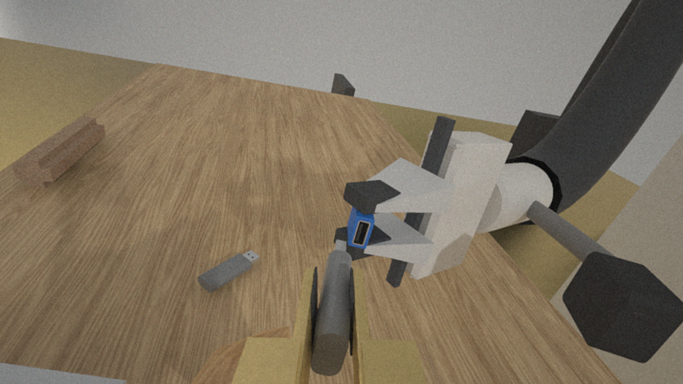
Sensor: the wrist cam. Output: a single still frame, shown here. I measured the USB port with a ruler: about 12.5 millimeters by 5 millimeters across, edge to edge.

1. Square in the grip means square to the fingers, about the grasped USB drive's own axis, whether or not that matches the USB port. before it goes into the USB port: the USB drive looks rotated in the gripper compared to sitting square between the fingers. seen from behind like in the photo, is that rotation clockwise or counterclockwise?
clockwise

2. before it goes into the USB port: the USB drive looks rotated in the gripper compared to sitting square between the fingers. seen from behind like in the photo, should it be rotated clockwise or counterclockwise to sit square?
counterclockwise

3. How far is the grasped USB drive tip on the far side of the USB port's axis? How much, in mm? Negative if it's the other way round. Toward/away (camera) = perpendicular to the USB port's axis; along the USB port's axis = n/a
-1

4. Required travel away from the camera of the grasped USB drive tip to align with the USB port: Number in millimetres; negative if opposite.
1
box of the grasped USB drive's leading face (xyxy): [330, 239, 346, 263]
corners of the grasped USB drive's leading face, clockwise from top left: (336, 239), (346, 241), (340, 263), (330, 260)

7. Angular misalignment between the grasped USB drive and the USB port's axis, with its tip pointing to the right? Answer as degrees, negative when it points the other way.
2

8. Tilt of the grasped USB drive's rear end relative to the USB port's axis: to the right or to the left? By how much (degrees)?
left, 2°
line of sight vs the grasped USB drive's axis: 35°
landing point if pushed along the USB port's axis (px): (339, 232)

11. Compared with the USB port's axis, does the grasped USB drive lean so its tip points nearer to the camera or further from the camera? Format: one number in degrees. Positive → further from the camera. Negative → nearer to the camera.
-3

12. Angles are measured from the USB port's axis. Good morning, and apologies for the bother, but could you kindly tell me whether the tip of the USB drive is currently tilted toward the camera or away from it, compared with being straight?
Toward
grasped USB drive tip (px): (338, 251)
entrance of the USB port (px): (361, 233)
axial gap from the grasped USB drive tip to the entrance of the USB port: 17 mm
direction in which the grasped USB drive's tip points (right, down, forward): [0.06, -0.43, 0.90]
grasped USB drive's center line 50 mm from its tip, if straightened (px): (336, 339)
